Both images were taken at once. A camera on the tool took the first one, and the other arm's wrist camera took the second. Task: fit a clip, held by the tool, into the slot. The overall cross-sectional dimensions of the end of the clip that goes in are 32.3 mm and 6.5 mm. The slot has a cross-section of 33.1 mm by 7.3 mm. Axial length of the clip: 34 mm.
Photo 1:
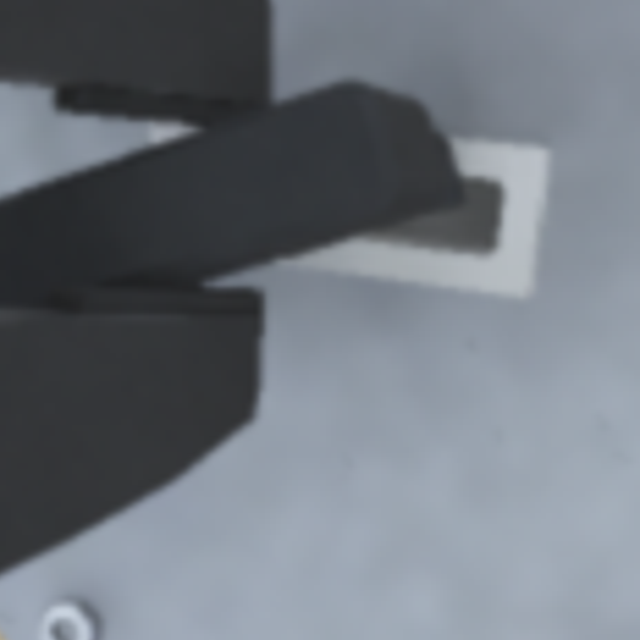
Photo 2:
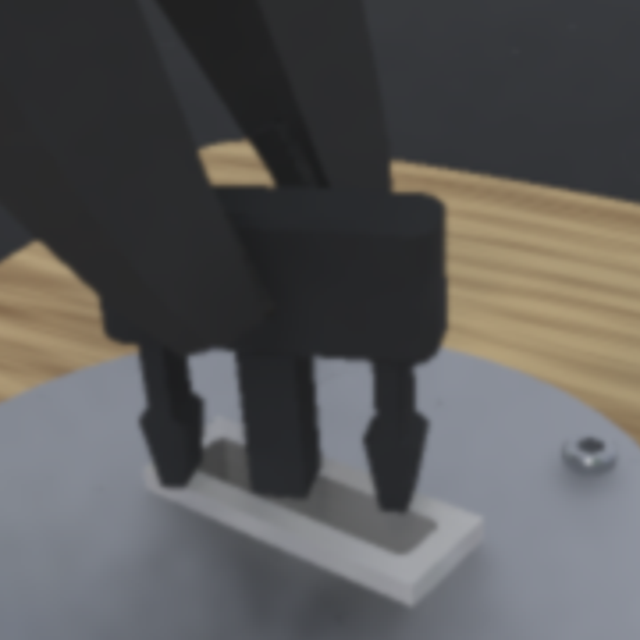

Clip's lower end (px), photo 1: [316, 215]
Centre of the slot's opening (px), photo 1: [335, 198]
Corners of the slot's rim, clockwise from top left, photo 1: [181, 142], [506, 180], [497, 258], [174, 216]
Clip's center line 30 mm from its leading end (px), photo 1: [180, 212]
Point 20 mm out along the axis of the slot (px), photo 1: [254, 195]
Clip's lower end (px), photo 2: [287, 483]
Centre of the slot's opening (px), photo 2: [305, 492]
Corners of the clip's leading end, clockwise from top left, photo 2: [178, 455], [419, 479], [406, 513], [158, 487]
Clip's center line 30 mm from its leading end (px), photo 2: [264, 240]
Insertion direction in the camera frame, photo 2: [0.04, 0.79, 0.61]
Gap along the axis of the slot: 1.9 mm
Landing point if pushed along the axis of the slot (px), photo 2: [288, 496]
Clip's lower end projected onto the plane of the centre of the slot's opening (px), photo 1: [323, 215]

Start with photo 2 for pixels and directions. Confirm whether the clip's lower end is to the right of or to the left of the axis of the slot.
Left

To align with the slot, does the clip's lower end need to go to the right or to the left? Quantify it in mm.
Right, 1.9 mm

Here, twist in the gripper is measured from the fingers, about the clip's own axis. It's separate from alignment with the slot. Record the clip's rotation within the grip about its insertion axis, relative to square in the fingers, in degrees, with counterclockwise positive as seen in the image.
+19°

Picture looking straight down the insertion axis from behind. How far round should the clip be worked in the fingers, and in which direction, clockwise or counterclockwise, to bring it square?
19° clockwise

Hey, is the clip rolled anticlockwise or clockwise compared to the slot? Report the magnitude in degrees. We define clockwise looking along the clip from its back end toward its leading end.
Anticlockwise, 23 degrees

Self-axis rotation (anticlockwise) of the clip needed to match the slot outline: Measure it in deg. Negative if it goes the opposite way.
-23
